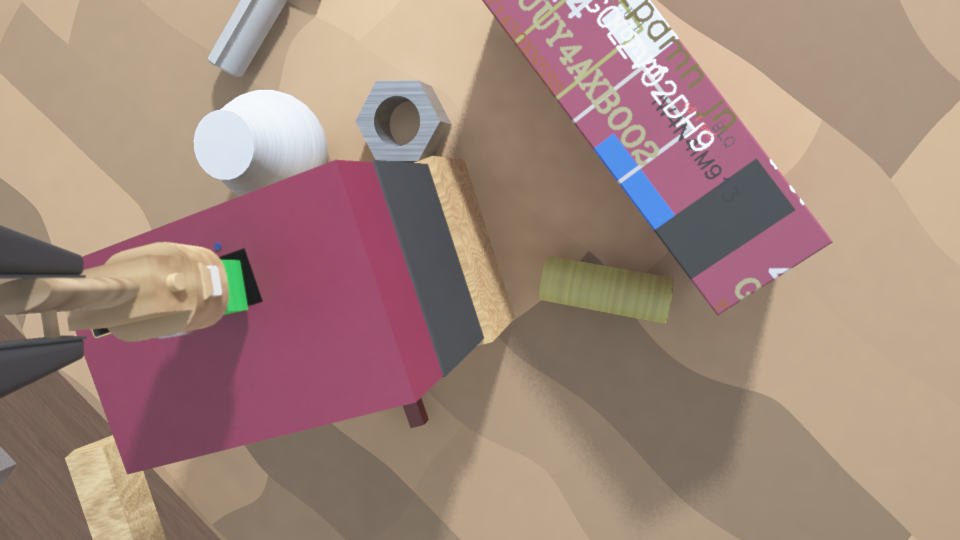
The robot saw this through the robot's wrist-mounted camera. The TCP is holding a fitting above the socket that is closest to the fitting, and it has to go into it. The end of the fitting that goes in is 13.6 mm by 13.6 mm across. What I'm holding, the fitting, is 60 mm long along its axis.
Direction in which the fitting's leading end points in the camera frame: [0.26, 0.01, 0.97]
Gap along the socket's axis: 1.8 mm
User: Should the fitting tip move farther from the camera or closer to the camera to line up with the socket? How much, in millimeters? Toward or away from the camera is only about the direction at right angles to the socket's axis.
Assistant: Closer, 1.4 mm
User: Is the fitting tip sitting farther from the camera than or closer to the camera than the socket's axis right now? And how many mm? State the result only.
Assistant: Farther, 1.4 mm
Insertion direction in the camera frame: [0.25, -0.14, 0.96]
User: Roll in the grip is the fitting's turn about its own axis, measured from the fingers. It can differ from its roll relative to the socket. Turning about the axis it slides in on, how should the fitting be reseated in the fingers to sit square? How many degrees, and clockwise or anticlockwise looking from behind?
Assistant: 10 degrees clockwise
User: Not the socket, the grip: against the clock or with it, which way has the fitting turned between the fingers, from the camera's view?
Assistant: against
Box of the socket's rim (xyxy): [199, 247, 263, 316]
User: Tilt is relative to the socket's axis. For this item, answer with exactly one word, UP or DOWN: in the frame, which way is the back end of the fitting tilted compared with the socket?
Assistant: UP
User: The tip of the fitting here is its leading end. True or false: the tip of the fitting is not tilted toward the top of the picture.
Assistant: True
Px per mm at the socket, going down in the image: 3.6
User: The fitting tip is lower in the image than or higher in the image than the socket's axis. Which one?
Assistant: Lower
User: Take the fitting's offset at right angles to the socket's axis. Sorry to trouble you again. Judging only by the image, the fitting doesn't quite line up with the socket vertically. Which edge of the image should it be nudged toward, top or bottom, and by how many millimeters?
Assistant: Top, 1.4 mm
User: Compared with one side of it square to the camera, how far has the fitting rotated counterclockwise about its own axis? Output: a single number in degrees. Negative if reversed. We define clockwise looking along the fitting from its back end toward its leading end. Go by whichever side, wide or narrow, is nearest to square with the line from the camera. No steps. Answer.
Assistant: 9
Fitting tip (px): (223, 289)
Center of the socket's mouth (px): (230, 282)
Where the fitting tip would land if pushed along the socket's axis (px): (227, 288)
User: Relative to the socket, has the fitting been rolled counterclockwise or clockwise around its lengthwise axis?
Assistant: Clockwise
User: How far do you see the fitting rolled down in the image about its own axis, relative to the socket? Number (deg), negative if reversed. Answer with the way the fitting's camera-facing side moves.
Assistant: 5
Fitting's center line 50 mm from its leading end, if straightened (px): (65, 330)
